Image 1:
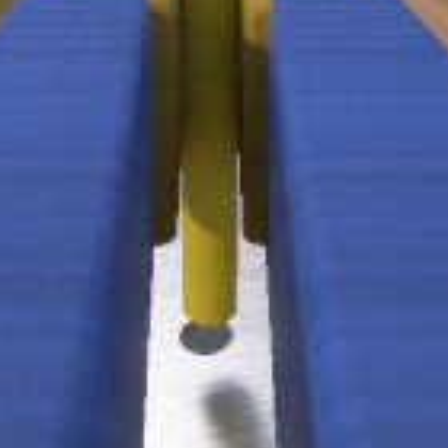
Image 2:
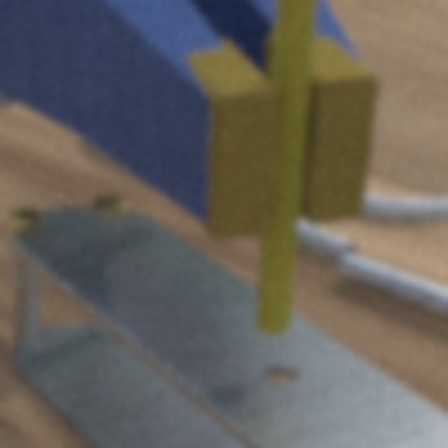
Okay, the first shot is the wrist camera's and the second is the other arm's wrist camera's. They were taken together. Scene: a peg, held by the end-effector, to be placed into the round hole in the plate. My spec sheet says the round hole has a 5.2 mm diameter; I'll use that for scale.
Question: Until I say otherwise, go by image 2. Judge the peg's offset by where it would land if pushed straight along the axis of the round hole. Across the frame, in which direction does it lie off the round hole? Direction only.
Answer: left

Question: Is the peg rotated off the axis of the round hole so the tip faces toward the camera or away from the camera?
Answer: away

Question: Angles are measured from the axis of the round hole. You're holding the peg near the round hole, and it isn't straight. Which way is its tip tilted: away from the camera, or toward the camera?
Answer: away

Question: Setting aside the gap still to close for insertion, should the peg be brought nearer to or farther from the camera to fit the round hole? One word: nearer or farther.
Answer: nearer

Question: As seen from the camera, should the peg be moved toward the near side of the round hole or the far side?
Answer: near

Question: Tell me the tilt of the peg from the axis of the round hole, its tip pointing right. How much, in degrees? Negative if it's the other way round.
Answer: 1

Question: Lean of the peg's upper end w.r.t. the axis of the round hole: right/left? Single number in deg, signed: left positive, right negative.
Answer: 1
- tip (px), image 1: (209, 315)
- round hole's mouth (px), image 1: (206, 335)
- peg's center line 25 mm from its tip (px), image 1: (209, 70)
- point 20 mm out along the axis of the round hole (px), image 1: (189, 167)
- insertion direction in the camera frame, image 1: [0.07, 0.84, 0.54]
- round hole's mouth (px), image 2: (282, 374)
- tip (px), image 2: (272, 330)
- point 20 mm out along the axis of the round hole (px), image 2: (296, 243)
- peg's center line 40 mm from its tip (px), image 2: (292, 58)
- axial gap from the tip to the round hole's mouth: 5.5 mm
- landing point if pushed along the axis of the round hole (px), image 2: (268, 364)
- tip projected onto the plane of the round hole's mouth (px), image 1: (214, 359)
